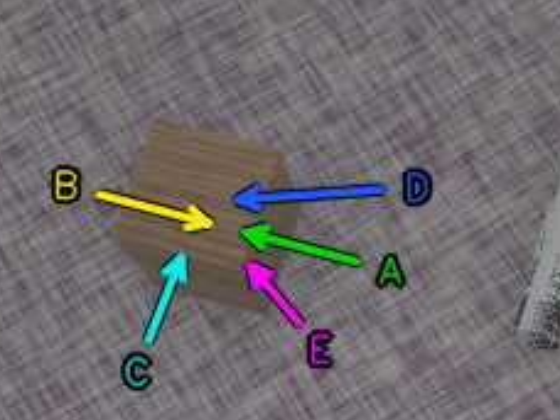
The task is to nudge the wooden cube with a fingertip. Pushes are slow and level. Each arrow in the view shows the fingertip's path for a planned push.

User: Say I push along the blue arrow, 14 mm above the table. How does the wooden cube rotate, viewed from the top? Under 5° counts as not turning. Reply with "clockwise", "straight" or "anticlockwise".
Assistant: anticlockwise
